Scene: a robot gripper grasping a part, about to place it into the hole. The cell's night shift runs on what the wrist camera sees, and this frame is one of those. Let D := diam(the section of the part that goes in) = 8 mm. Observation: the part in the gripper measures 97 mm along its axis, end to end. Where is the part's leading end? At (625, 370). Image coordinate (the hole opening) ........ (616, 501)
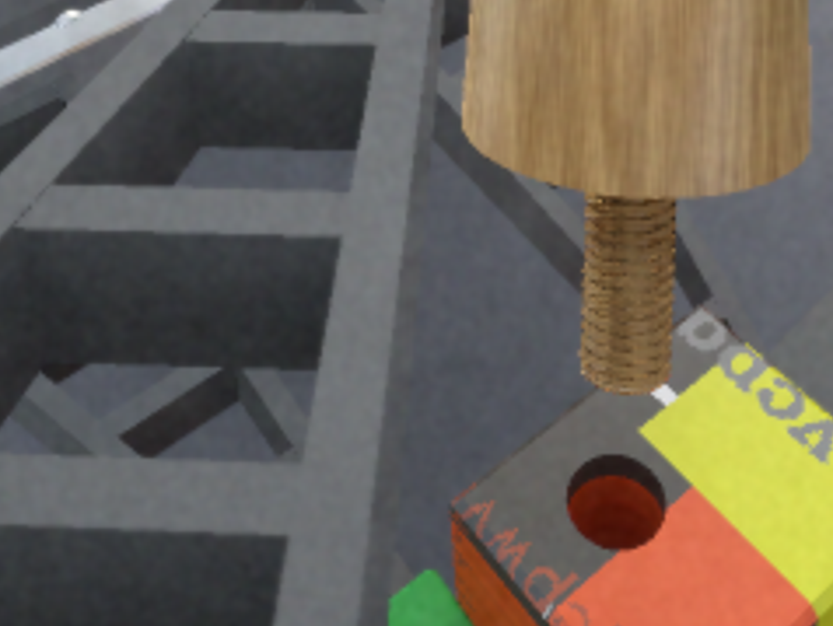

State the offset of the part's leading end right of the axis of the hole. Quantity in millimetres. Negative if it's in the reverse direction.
0.4
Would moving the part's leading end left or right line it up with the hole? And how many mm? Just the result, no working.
left, 0.4 mm
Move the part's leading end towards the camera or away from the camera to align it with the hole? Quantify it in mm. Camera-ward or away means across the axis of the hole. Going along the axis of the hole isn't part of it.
away, 0.3 mm
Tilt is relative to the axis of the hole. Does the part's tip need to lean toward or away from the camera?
It needs to lean away from the camera.
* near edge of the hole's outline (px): (614, 550)
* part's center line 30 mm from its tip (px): (636, 36)
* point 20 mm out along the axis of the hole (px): (621, 367)
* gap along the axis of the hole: 20.0 mm
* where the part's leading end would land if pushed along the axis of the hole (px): (619, 504)
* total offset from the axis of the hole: 0.5 mm
